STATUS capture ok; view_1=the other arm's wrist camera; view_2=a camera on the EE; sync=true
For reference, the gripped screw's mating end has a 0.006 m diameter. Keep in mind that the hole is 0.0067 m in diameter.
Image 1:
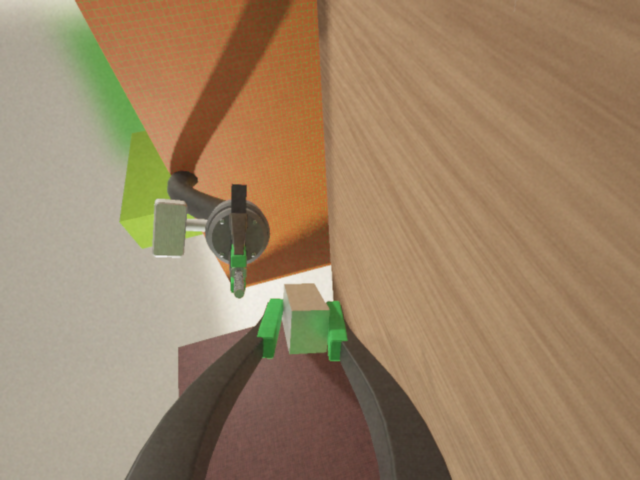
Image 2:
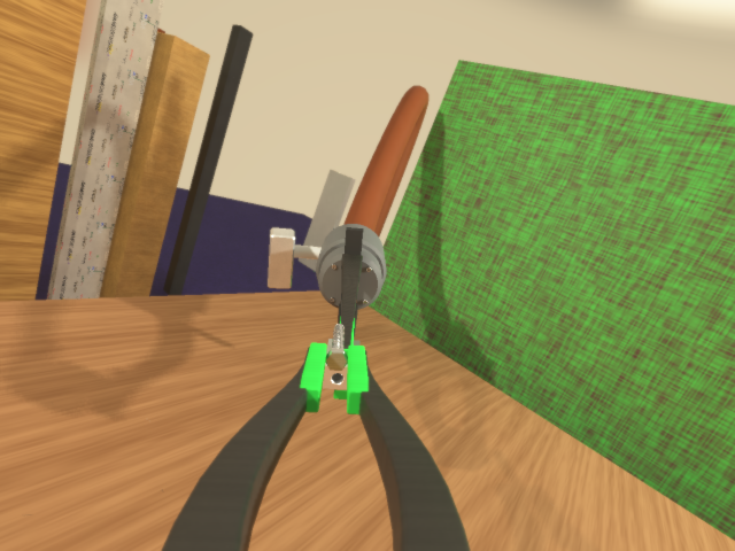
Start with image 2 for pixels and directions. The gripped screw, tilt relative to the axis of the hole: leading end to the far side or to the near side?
Far side
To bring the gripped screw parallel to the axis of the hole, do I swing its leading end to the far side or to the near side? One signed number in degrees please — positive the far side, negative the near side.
-2.1
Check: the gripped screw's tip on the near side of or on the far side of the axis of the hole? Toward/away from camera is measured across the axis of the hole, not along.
Near side
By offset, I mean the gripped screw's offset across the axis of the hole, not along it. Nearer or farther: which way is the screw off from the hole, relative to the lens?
Nearer
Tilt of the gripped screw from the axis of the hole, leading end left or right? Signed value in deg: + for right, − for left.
-1.1
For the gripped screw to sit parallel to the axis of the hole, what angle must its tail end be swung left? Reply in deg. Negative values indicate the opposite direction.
1.1
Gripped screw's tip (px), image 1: (239, 294)
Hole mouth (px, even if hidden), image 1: (299, 297)
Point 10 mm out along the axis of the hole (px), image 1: (296, 290)
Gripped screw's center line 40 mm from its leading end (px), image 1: (239, 273)
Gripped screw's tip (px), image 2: (339, 328)
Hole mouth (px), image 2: (337, 378)
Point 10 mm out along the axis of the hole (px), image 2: (336, 387)
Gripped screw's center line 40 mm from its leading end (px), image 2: (336, 357)
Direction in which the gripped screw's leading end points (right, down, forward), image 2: [-0.07, -0.20, 0.98]
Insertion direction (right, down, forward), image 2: [-0.04, -0.23, 0.97]
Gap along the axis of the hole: 2.4 mm
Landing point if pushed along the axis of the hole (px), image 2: (339, 326)
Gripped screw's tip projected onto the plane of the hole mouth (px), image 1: (239, 295)
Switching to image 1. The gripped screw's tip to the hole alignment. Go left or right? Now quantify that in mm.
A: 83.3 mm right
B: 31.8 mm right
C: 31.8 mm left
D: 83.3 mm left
B
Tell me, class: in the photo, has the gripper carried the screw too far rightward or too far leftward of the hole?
It has carried it too far leftward.
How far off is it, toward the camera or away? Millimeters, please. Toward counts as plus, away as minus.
+6.8 mm
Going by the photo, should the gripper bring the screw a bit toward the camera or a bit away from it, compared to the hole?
A bit away from the camera, 6.8 mm.
